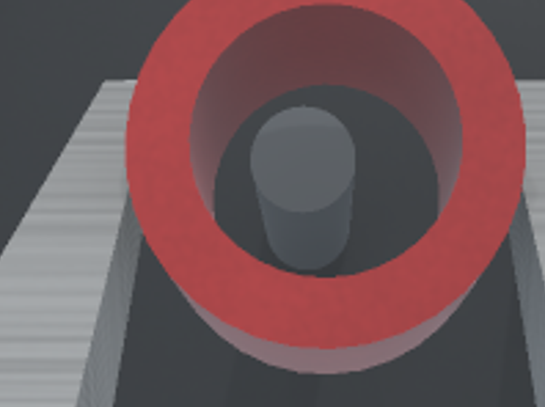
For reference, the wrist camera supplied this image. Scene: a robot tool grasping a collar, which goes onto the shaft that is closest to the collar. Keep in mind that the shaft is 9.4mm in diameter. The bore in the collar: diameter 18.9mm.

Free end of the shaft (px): [303, 158]
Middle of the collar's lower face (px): [326, 195]
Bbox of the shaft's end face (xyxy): [250, 106, 355, 212]
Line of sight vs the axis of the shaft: 12°
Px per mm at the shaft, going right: 11.2
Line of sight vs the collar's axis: 11°
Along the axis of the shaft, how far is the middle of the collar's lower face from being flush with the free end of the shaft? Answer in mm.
Hard to tell from nearly end-on: roughly 0 to 11 mm. A side view would help.
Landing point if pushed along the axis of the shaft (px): [326, 211]
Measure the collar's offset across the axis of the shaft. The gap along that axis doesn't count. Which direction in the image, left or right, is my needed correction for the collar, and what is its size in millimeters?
Left, 2.2 mm
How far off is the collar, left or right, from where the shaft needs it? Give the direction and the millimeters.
2.2 mm right
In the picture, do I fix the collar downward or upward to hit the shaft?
Fix it upward in the picture.
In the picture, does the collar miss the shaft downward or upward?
It misses downward in the picture.
